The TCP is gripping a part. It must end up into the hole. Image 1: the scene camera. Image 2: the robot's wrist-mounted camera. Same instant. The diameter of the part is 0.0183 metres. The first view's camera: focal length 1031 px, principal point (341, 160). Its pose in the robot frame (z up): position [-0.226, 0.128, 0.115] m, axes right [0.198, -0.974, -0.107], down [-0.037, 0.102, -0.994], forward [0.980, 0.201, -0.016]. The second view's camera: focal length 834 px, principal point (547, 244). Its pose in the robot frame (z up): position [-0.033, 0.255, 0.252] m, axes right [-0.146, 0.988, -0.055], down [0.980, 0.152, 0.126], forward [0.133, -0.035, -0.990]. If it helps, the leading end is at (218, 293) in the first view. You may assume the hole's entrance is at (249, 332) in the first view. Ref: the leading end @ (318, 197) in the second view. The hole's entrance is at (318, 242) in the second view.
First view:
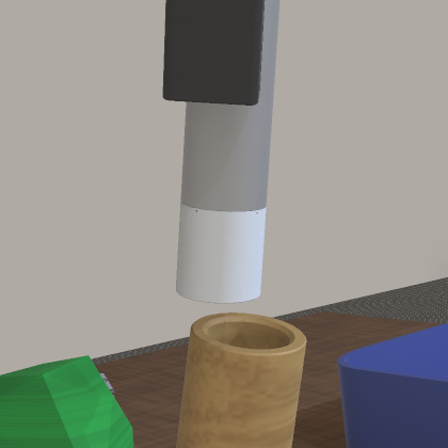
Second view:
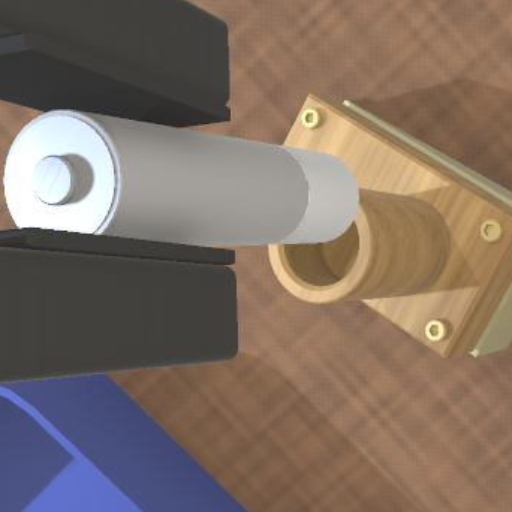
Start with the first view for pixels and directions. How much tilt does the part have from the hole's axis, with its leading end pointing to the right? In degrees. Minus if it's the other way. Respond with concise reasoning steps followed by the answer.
Leading end at (218, 293)
30 mm back along its center line: (226, 156)
If it were straight, that would be at (235, 158)
The difference has a component of 8.8 px to the left
At about 4.73 px/mm, that's 8.8 / 4.73 = 1.9 mm
Its back end leans asin(1.9 / 30) = 4° that way, so its leading end points to the right
Final answer: +4

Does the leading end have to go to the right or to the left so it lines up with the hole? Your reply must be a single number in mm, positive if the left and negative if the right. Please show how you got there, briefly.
Leading end at (218, 293), hole at (249, 332)
Gap along the axis ≈ 11.0 mm
Pushed straight in, it lands at (212, 340)
Its miss has a component of 35.5 px to the left
Scale that way ≈ 4.5 px/mm
Offset = 35.5 / 4.5 = 7.9 mm
Final answer: -7.9

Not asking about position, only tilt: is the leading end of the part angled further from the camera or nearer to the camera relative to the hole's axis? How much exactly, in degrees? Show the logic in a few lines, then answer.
If it were straight, the part would be seen about 72° from end-on
It's seen about 75° from end-on
Its back end leans 75 - 72 = 3° further from the camera, so its leading end points nearer to the camera
Final answer: nearer, 3°

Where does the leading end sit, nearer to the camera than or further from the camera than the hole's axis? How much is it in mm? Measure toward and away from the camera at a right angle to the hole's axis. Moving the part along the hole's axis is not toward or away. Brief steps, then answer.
The first view: leading end at (218, 293), hole at (249, 332)
The second view: leading end at (318, 197), hole at (318, 242)
Let g be the gap along the axis, d the offset away from the first view's camera, and s the offset to the right in the first view
s ≈ -7.9 mm
In the first view it looks 7.5 mm out along the axis: 0.94 g + 0.34 d + 0.01 s = 7.5
In the second view it looks -9.2 mm across the axis (down is positive): 0.99 d + 0.13 s = -9.2
Solving: g = 11.0 mm, d = -8.3 mm
Final answer: nearer, 8.3 mm
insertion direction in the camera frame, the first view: [-0.14, 0.98, 0.17]
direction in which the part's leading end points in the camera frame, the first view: [-0.07, 0.99, 0.13]
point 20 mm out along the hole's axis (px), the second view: (260, 240)
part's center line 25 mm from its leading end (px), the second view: (245, 192)
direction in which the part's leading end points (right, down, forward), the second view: [0.24, -0.02, 0.97]
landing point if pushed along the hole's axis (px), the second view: (347, 201)

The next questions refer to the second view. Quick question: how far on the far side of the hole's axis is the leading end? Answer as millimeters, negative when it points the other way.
-6.3
